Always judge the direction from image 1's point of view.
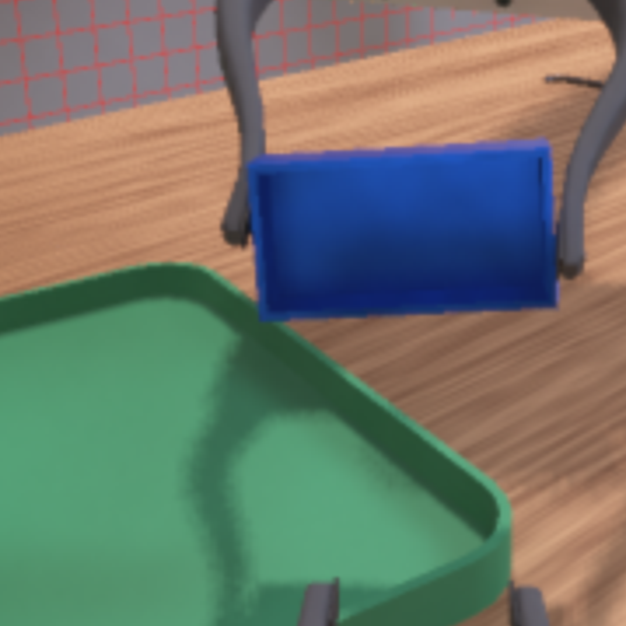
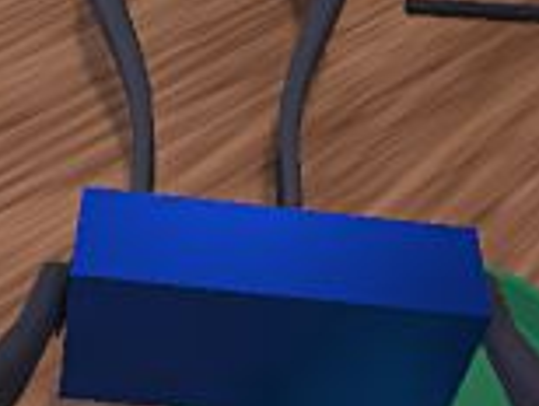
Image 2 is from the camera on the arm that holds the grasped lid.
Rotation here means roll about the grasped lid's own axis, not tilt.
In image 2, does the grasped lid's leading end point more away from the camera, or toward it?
Away

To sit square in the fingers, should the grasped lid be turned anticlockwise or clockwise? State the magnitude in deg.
Clockwise, 9°
